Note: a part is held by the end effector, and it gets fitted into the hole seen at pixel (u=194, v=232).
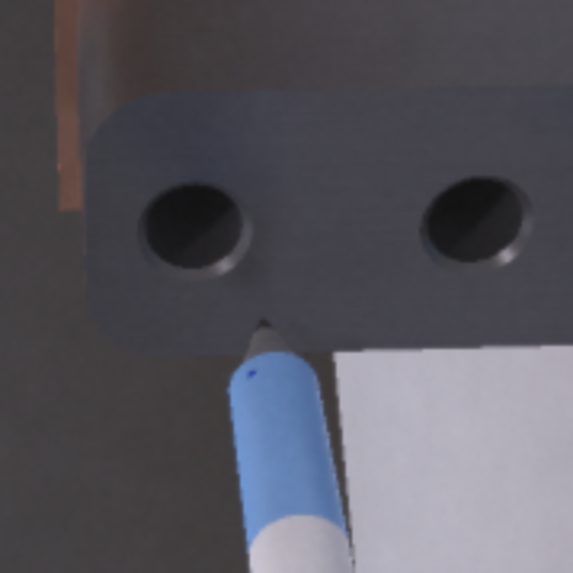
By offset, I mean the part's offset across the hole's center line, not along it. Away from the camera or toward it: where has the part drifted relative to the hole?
Away from it
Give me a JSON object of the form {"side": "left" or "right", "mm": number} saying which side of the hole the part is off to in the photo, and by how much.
{"side": "right", "mm": 6}
